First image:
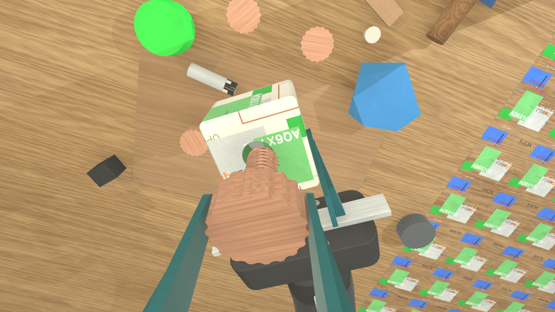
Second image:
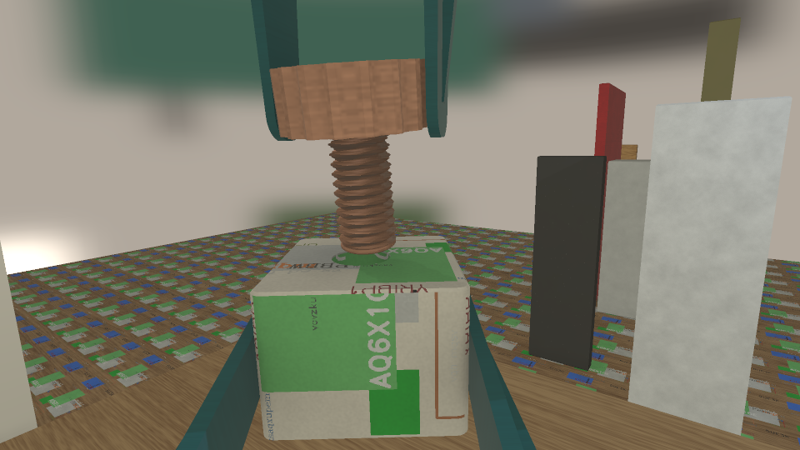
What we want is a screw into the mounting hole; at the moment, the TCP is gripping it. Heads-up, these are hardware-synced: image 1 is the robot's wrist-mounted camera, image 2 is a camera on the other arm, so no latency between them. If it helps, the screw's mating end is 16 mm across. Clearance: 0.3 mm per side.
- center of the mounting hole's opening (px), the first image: (258,155)
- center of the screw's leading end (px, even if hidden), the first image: (262,159)
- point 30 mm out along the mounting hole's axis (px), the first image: (253,187)
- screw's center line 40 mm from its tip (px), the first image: (258,219)
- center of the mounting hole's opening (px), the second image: (361,256)
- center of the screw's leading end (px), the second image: (368,244)
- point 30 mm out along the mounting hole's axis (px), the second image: (356,149)
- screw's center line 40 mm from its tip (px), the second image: (354,94)
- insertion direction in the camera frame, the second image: [0.02, 0.98, 0.20]
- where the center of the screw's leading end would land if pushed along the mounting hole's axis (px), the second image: (369,257)
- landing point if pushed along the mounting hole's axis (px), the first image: (263,155)

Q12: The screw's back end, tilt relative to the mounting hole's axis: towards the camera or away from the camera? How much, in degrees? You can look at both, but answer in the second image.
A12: towards, 8 degrees

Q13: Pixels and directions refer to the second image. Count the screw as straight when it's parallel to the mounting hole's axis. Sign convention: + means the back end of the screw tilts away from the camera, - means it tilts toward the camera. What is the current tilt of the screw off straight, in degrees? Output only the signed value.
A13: -8

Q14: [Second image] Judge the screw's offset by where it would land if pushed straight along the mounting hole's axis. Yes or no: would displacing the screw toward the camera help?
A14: No

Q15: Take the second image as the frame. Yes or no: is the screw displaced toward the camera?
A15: Yes

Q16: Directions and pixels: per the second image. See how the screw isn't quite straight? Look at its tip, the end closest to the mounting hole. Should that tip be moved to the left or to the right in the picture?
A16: Left
